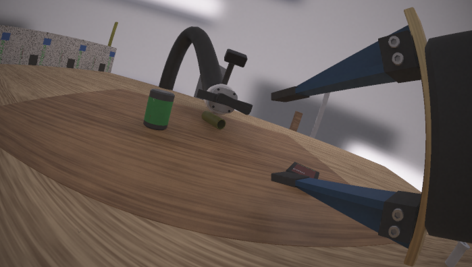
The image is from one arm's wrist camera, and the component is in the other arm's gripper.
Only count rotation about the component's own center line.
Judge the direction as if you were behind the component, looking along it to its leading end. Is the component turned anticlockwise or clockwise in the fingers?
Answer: Anticlockwise
